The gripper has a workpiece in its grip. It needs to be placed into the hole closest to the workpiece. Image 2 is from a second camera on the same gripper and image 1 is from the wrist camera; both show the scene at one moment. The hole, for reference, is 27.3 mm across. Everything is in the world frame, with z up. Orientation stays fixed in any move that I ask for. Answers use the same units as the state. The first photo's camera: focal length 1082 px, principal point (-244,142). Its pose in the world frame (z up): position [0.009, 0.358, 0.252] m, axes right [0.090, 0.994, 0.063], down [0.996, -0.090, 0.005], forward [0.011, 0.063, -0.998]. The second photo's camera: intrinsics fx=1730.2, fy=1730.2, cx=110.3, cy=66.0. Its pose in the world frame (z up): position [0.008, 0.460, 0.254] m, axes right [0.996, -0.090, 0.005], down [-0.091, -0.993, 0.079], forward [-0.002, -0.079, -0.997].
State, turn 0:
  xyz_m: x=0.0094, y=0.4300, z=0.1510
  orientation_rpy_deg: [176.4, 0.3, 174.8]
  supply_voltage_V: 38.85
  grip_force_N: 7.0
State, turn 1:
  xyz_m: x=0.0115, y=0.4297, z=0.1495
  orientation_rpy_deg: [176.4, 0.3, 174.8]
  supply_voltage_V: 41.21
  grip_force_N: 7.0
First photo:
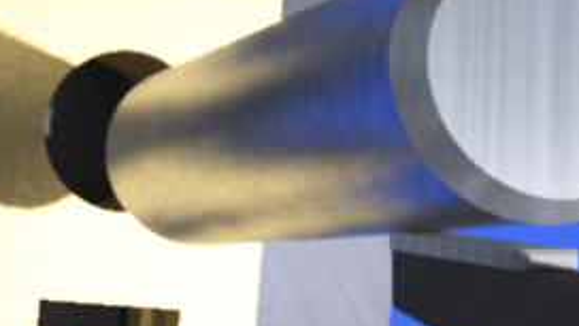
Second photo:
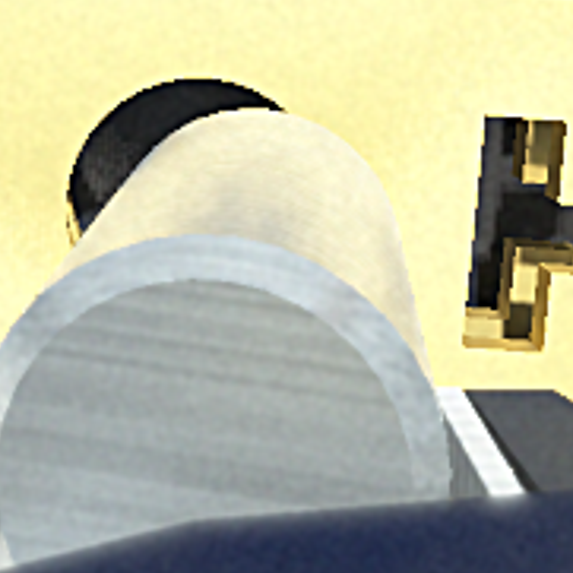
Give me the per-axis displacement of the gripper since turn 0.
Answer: x=0.0021, y=-0.0003, z=-0.0015

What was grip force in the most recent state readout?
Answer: 7.0 N

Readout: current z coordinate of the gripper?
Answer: 0.1495 m
